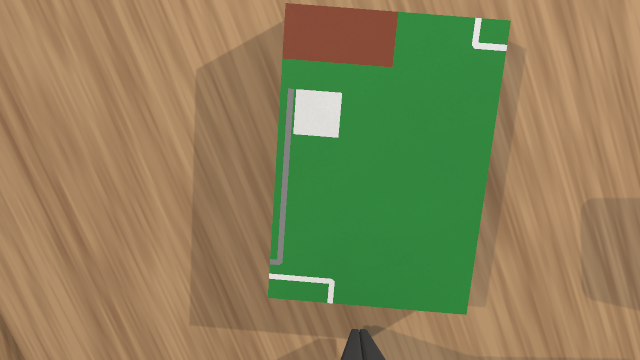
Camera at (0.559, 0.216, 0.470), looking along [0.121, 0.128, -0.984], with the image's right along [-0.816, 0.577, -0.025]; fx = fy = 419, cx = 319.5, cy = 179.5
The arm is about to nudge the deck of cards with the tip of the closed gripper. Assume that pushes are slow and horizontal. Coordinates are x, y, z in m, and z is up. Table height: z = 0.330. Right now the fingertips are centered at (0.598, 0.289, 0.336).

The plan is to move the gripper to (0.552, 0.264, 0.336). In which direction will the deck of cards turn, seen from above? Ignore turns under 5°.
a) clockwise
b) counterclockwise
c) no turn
b
